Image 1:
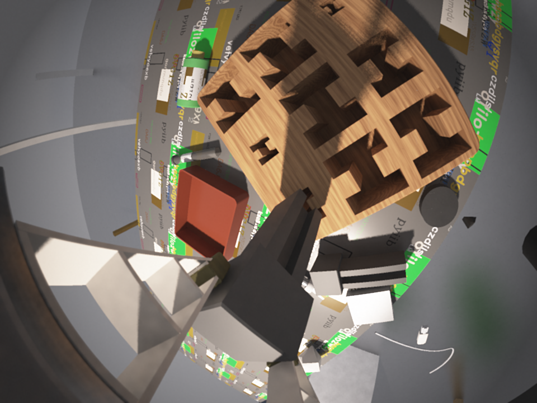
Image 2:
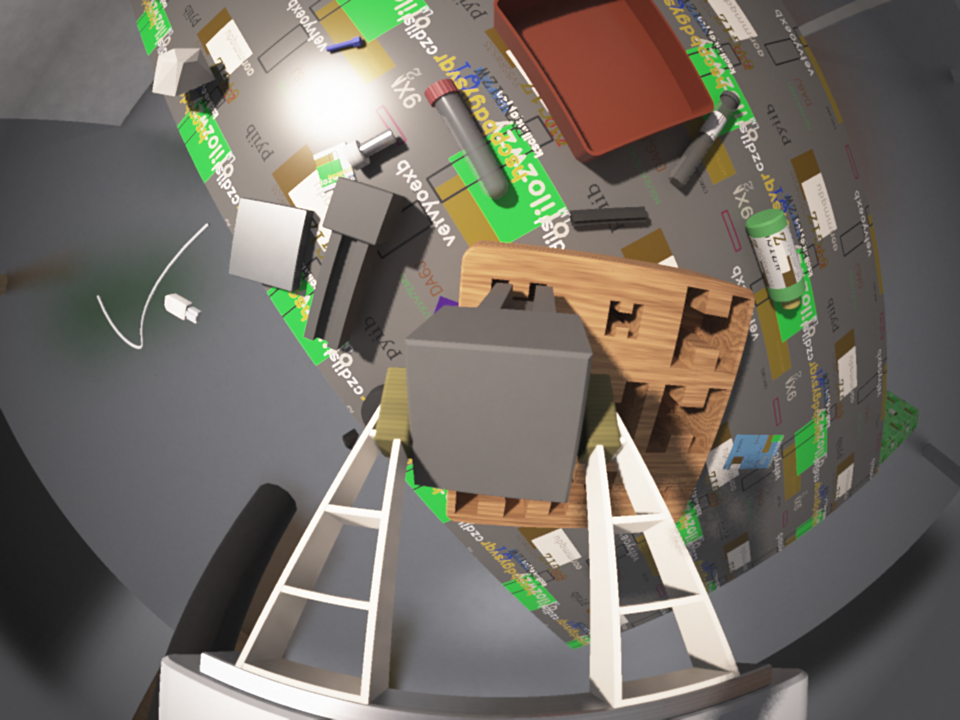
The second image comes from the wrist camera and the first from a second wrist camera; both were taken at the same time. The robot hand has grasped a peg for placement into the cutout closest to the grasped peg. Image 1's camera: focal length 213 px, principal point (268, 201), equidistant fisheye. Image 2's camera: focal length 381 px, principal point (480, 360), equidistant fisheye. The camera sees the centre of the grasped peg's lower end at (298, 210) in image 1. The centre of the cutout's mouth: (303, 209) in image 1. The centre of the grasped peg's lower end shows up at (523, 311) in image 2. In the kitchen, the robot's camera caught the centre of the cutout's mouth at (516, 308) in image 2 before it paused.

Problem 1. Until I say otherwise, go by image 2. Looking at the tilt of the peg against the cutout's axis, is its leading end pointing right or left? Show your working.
Leading end at (523, 311)
50 mm back along its center line: (516, 338)
If it were straight, that would be at (532, 338)
The difference has a component of 16.3 px left
At about 2.36 px/mm, that's 16.3 / 2.36 = 6.9 mm
Its rear end leans asin(6.9 / 50) = 8° that way, so its leading end points right
Answer: right

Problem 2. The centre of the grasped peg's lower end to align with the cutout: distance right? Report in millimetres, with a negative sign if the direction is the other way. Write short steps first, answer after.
Leading end at (523, 311), cutout at (516, 308)
Gap along the axis ≈ 9.7 mm
Pushed straight in, it lands at (521, 308)
Its miss has a component of 5.2 px right
Scale that way ≈ 1.74 px/mm
Offset = 5.2 / 1.74 = 3.0 mm
Answer: -3.0

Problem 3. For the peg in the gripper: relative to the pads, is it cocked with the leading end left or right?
right

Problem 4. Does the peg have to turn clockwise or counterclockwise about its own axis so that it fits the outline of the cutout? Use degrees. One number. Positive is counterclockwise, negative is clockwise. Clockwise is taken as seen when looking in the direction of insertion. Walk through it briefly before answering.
Across its leading end, its midline runs from (495, 310) to (550, 314)
Matched to the cutout, that would run from (495, 308) to (550, 315)
So it's rolled about 3° counterclockwise
Answer: -3

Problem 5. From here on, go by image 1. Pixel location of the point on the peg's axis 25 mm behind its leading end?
(290, 225)

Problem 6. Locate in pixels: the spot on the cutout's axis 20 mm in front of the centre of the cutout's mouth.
(296, 217)

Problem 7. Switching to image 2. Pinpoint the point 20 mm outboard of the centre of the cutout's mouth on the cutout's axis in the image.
(519, 316)

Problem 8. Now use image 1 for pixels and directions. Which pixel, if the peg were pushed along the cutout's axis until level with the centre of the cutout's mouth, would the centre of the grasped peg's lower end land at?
(301, 206)

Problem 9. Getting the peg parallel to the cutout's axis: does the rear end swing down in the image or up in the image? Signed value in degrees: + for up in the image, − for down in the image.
6

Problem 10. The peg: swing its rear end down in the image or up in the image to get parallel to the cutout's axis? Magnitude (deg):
up, 6°
